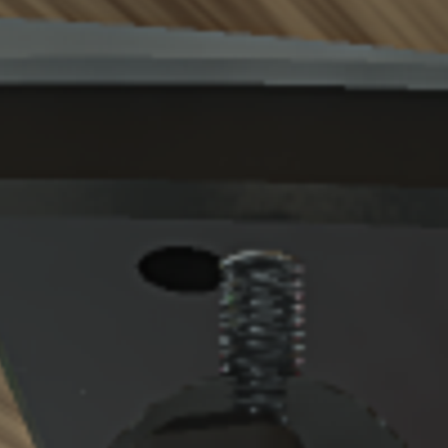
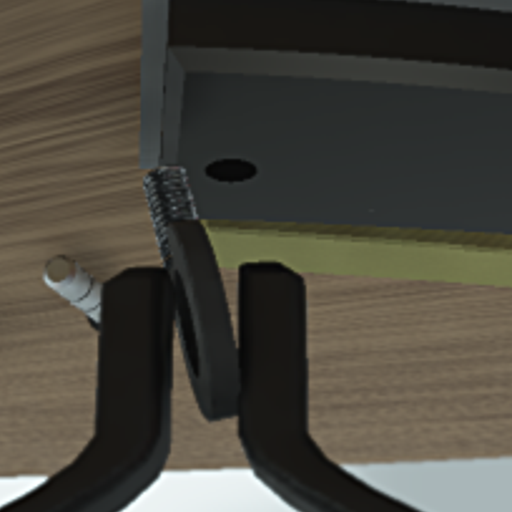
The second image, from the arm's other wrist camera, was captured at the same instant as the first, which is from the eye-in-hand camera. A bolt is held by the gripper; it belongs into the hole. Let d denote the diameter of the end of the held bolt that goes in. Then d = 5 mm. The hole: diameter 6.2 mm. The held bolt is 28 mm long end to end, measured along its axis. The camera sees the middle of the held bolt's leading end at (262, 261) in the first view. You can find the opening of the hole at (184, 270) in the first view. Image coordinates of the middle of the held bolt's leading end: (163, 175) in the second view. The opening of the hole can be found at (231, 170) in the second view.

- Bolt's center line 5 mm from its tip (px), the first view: (261, 342)
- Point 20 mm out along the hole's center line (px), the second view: (231, 334)
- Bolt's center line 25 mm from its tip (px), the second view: (217, 389)
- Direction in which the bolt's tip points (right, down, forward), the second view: [-0.24, -0.94, 0.25]
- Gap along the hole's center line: 4 mm
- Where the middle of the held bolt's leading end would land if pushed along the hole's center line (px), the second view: (164, 145)
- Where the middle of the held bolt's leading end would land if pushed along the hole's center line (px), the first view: (266, 208)

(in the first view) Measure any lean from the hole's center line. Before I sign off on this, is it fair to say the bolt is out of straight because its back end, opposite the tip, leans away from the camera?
Yes

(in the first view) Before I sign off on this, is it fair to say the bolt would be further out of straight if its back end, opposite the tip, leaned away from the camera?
Yes

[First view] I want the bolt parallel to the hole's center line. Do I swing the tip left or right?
Right

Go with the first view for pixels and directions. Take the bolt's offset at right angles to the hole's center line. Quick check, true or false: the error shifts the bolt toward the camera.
True

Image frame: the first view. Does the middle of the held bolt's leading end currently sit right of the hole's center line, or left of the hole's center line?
Right
